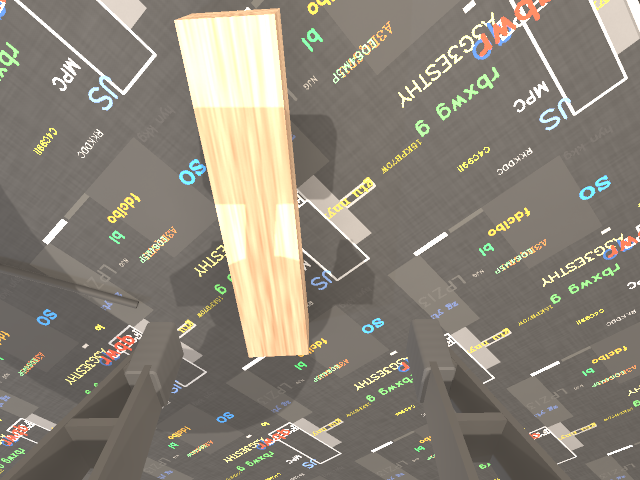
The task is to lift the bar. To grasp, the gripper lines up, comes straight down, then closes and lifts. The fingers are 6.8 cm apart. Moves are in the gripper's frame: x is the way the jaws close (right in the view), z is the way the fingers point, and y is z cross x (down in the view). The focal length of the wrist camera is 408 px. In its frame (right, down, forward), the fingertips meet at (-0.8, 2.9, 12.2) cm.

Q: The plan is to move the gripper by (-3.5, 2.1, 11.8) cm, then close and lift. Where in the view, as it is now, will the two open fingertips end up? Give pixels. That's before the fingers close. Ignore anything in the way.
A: (181, 207) and (301, 206)

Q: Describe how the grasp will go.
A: It's held firmly, and lifts cleanly.
